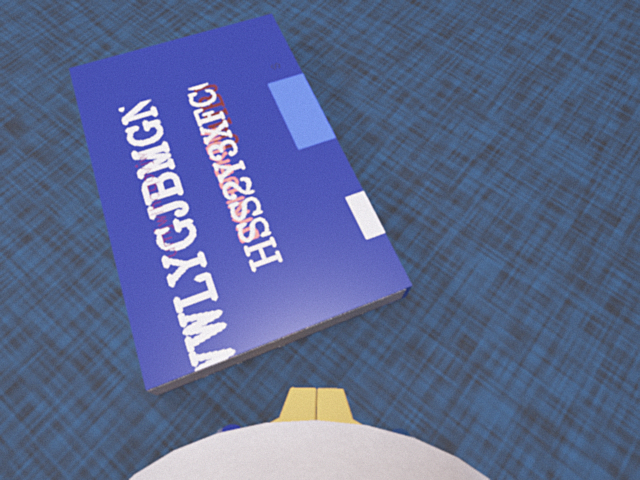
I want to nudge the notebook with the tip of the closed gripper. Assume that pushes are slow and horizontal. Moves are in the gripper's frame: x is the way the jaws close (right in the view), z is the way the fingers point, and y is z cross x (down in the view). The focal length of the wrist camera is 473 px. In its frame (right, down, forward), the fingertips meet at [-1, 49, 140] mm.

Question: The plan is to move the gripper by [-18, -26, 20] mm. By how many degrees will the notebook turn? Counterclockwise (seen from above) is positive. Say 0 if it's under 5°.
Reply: 0

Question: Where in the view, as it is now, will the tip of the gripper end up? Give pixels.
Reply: [264, 298]
